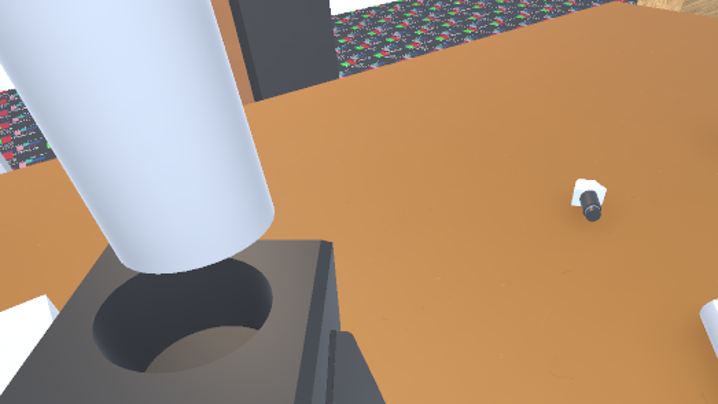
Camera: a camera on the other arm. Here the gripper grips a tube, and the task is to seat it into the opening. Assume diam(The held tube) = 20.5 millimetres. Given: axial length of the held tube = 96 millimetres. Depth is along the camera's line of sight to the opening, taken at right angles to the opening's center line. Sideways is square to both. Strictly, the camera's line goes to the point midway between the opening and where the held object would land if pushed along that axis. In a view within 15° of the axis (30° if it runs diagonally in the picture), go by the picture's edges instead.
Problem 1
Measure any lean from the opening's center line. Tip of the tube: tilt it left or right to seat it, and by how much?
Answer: Left by 5°

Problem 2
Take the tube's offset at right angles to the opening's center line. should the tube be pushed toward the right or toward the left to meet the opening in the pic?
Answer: toward the left

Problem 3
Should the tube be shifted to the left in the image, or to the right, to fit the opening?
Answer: It should be shifted to the left.

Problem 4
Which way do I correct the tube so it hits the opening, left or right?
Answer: left

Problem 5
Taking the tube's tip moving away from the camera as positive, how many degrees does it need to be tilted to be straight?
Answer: 5°

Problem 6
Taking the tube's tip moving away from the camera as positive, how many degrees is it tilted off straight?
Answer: -5°
